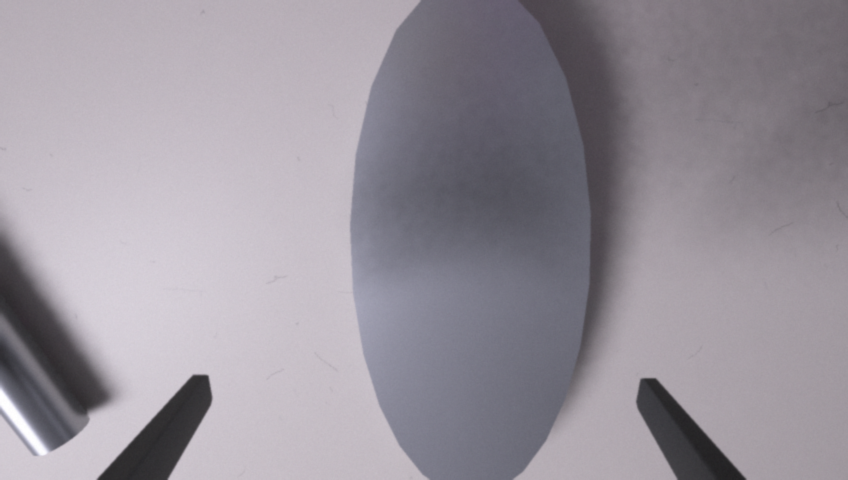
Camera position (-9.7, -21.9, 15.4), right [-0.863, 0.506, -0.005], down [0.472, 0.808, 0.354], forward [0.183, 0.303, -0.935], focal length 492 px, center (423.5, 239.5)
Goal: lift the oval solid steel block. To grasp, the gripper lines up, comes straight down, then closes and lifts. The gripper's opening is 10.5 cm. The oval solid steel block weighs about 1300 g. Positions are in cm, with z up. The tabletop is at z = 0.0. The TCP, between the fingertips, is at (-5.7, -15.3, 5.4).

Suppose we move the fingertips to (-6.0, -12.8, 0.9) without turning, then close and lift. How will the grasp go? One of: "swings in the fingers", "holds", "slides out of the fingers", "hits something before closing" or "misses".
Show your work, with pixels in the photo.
Open fingertips: (315, 353) and (618, 355)
Their height above the table: 0.9 cm
Way in: clear.
The fingers overlap it by 0.8 cm from their tips.
Width at the pads: 6.9 cm
Once gripped, the pads press on it about 10° from head-on.
Weight: about 1300 g
Center of mass: (468, 276), 3.0 cm horizontally from the middle of where it's gripped
That's more twist than the pads can resist.
Answer: swings in the fingers

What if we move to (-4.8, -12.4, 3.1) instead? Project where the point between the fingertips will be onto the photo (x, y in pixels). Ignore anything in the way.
(445, 420)

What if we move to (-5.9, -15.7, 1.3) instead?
(423, 297)

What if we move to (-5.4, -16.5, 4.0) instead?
(393, 327)
